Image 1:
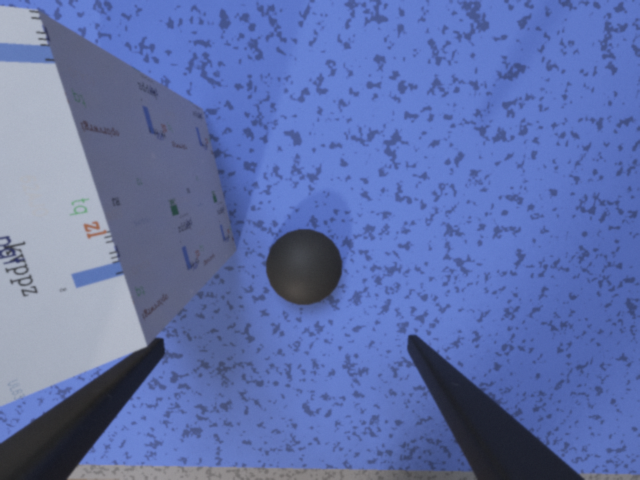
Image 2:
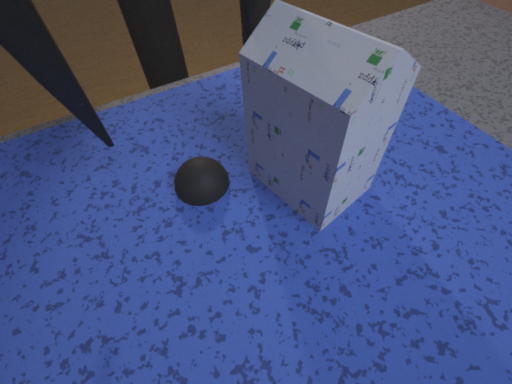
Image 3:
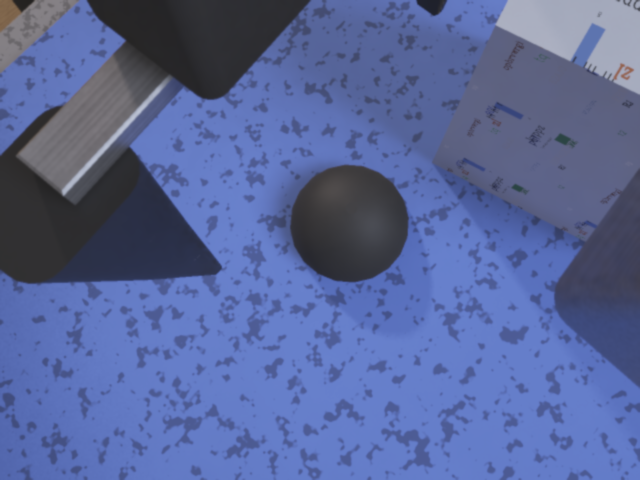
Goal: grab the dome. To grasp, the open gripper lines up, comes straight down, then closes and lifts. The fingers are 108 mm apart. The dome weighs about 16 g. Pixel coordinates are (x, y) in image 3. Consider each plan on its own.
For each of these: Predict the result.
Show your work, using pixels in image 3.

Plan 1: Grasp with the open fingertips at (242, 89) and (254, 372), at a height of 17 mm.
Way in: clear.
Between the pads: nothing. They close 17 mm to the side of it.
Answer: The fingers miss it, and close on air.

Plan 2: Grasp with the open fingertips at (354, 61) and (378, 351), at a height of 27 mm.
Way in: clear.
Between the pads: nothing. They close 3 mm short of it.
Answer: The fingers miss it, and close on air.
